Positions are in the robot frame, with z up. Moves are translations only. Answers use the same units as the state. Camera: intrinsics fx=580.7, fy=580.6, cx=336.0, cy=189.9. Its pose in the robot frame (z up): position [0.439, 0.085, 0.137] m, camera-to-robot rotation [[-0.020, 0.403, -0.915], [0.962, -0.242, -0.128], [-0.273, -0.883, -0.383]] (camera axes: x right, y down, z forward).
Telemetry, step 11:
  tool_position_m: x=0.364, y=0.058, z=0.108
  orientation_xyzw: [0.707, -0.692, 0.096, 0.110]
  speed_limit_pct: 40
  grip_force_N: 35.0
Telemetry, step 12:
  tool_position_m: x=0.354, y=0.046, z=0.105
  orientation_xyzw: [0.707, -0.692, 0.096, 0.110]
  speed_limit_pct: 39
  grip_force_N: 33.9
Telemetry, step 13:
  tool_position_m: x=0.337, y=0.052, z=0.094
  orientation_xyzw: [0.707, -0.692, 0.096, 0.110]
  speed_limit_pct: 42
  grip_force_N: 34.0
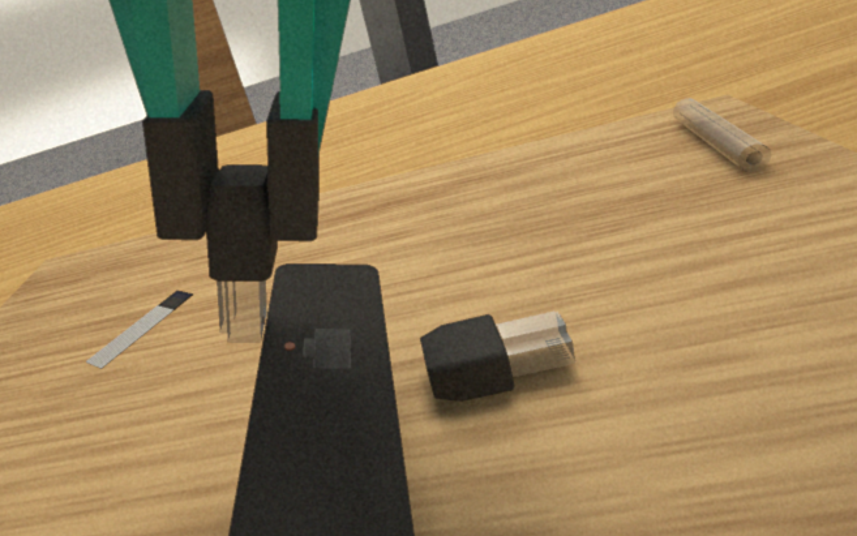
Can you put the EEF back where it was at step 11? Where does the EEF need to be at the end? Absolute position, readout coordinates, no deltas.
x=0.364, y=0.058, z=0.108

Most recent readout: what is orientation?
[0.707, -0.692, 0.096, 0.110]

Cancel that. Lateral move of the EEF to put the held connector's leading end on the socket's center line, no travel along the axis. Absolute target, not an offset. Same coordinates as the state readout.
x=0.342, y=0.069, z=0.089
